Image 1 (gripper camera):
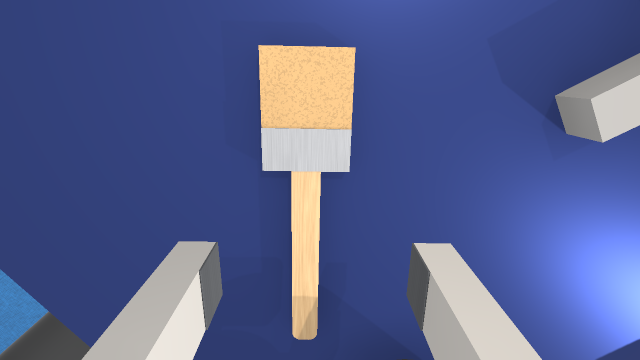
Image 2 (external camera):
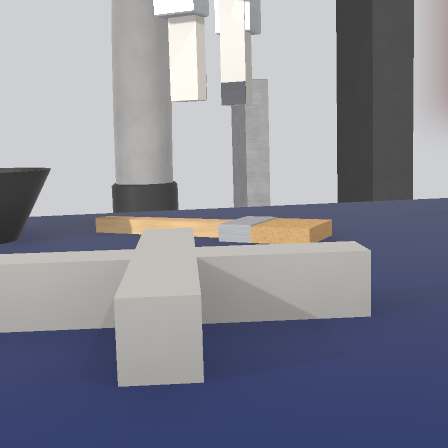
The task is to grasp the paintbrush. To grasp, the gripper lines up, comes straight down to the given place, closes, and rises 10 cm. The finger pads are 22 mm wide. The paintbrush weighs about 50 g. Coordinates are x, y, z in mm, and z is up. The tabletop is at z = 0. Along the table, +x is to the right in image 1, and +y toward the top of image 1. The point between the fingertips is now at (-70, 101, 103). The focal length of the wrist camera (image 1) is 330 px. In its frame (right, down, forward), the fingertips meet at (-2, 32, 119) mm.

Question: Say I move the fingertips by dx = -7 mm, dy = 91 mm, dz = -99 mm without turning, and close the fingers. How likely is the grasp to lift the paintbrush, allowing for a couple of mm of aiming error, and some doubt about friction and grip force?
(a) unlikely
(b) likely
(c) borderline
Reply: c
